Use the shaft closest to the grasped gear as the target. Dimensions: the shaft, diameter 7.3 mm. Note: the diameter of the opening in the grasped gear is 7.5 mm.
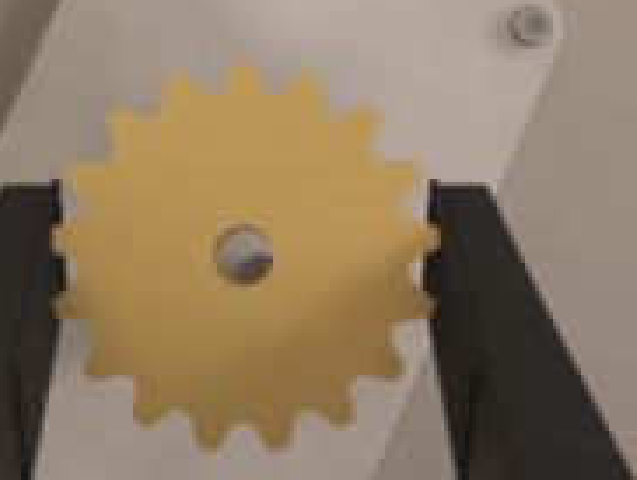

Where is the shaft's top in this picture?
(262, 282)
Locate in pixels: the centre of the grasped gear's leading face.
(246, 258)
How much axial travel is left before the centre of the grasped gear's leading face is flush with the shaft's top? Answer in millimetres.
Can't tell exactly from nearly end-on: roughly 0 to 13 mm. A side view would help.
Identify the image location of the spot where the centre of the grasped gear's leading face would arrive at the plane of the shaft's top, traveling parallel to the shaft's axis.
(246, 257)
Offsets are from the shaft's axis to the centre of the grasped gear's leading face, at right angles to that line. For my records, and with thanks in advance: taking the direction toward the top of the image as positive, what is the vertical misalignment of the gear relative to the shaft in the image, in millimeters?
+3 mm
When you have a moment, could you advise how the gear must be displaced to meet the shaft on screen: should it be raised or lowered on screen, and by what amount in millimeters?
Lowered, 3 mm
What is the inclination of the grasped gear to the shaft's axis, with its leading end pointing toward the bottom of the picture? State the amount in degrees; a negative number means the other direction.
3
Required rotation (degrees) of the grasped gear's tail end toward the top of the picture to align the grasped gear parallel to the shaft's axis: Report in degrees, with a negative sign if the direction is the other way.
-3
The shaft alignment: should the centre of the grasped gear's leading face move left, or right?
right
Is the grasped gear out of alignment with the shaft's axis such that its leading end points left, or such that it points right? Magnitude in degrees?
right, 2 degrees
